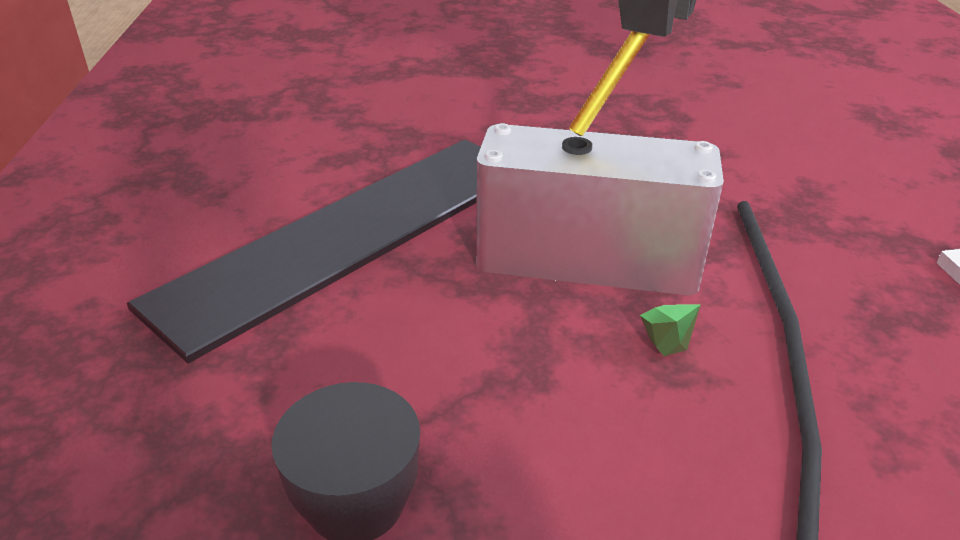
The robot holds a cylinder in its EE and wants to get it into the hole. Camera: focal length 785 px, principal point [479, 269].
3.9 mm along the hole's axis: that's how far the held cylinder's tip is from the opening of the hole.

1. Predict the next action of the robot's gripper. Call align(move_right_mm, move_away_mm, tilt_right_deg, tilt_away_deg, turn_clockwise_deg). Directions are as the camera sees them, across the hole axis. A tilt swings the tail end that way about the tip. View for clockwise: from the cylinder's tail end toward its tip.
align(1.1, -0.4, -28, -21, 0)
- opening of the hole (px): [577, 143]
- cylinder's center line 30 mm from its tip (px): [625, 55]
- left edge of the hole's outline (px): [567, 143]
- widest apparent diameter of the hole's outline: 20 px
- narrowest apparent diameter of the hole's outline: 9 px
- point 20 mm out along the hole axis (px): [582, 89]
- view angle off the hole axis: 63 deg
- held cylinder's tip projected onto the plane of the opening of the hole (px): [574, 142]
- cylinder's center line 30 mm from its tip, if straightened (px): [582, 48]
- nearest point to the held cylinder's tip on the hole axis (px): [578, 133]
